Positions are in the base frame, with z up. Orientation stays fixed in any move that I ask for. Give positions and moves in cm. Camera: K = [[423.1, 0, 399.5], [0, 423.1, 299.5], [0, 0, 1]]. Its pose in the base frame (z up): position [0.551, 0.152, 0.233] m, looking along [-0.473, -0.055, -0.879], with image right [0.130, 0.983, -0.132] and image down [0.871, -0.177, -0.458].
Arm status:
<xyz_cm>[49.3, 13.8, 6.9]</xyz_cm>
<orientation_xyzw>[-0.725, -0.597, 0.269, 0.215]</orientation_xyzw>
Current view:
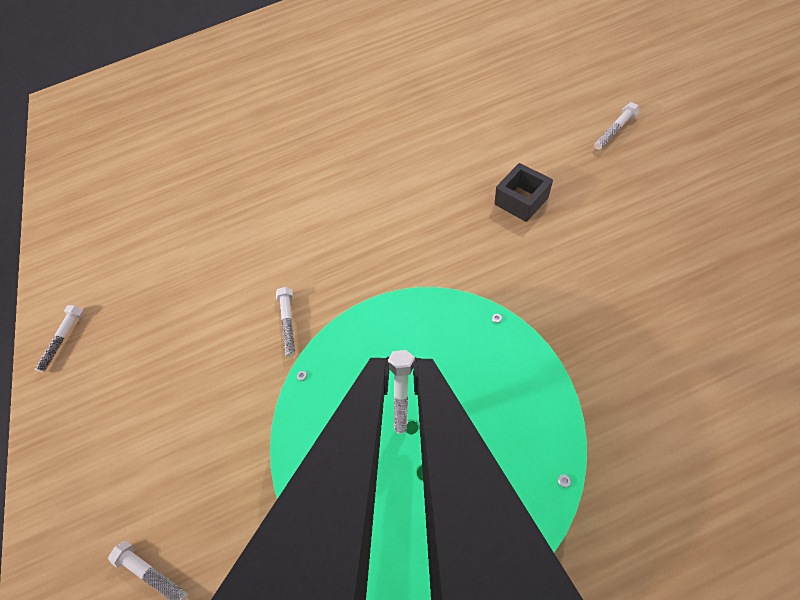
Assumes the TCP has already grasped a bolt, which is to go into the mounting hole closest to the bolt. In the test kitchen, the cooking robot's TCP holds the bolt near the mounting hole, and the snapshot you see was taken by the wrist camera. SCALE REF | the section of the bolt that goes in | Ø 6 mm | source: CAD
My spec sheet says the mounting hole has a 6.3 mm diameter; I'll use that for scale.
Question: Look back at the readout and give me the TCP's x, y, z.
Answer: [49.3, 13.8, 6.9]
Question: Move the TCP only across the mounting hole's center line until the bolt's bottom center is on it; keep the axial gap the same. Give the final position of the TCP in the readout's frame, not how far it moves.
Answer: [49.3, 14.3, 6.9]
